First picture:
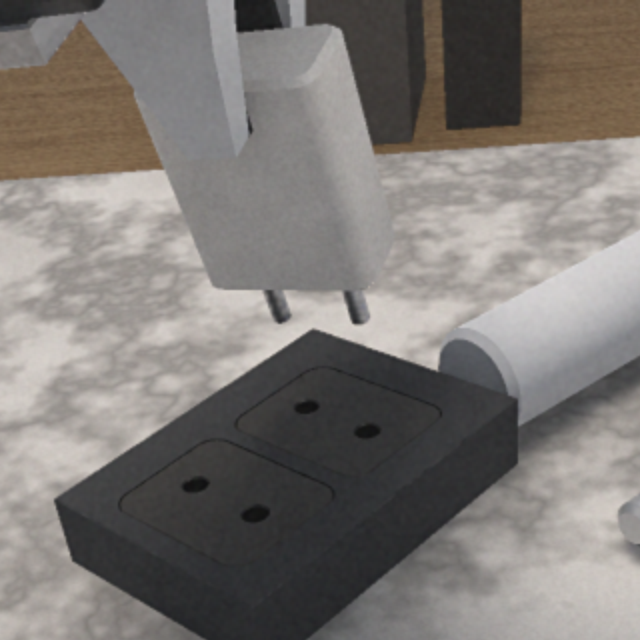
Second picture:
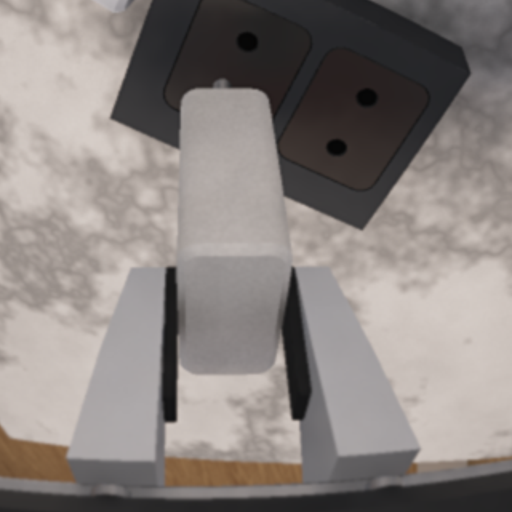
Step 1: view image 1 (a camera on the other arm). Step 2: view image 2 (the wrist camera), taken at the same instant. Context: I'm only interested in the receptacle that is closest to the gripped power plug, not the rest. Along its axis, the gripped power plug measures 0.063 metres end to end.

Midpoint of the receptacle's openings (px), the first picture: (336, 418)
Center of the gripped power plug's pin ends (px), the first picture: (321, 319)
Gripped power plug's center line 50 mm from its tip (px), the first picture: (253, 118)
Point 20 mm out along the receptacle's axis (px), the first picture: (328, 343)
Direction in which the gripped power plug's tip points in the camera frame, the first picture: [0.31, 0.60, 0.74]
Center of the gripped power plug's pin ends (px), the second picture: (220, 117)
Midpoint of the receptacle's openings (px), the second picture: (234, 69)
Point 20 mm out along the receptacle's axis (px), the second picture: (221, 103)
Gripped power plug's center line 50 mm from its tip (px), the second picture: (228, 269)
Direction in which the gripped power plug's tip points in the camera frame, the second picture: [-0.03, -0.61, 0.79]
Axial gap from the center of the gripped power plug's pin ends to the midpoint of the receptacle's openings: 26.7 mm
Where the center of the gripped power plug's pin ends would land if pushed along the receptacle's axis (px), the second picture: (238, 71)
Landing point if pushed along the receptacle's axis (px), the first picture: (333, 420)

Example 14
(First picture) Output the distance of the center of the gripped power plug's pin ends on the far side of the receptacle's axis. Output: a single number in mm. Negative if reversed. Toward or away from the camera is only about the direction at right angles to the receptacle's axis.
-0.9

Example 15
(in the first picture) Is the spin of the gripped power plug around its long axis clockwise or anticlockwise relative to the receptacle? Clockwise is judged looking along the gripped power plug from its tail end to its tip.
Anticlockwise

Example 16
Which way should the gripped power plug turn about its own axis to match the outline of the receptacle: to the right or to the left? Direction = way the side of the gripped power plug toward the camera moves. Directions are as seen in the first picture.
Left

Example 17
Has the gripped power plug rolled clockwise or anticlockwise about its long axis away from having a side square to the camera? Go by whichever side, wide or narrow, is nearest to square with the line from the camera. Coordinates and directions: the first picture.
Clockwise

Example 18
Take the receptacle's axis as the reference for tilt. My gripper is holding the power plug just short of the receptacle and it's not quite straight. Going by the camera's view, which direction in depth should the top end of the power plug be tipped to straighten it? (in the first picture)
Away from the camera

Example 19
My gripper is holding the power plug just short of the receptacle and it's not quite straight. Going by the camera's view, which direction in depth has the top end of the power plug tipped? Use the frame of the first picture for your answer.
Toward the camera

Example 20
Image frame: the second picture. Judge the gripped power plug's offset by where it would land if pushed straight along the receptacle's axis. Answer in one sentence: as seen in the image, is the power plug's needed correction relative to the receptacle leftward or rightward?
Its needed correction is leftward.

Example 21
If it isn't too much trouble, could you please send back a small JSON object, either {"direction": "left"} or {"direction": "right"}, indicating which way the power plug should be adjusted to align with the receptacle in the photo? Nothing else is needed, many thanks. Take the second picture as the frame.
{"direction": "left"}

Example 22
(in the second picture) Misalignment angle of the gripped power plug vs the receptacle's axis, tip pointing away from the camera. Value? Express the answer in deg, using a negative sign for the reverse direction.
-1
